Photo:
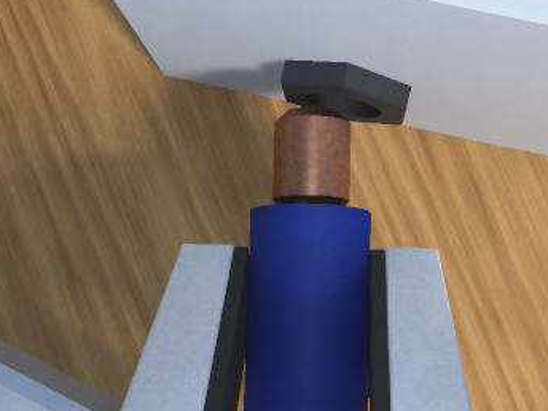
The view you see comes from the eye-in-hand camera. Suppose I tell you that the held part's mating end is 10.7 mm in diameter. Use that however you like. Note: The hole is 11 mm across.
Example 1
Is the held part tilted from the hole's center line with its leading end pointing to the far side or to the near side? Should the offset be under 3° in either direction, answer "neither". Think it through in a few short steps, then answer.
If it were straight, the held part would be seen about 77° from end-on
It's seen about 76° from end-on
Its back end leans 77 - 76 = 1° to the near side, so its leading end points to the far side
So: neither
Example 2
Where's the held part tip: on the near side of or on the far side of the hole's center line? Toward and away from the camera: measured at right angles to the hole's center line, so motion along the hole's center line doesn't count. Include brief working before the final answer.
Leading end at [313, 113], hole at [343, 105]
Gap along the axis ≈ 2.5 mm
Pushed straight in, it lands at [317, 96]
Its miss has a component of 3.4 px to the near side
Scale that way ≈ 1.66 px/mm
Offset = 3.4 / 1.66 = 2.0 mm
So: near side
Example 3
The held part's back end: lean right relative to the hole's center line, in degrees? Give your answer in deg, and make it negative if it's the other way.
11
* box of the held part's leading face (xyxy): [286, 106, 339, 119]
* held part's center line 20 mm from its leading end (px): [309, 255]
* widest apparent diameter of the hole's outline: 77 px
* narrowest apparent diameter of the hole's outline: 18 px
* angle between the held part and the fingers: 49°
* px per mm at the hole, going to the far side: 1.6
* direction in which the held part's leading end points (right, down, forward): [0.02, -0.99, 0.16]
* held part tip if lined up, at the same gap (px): [339, 122]
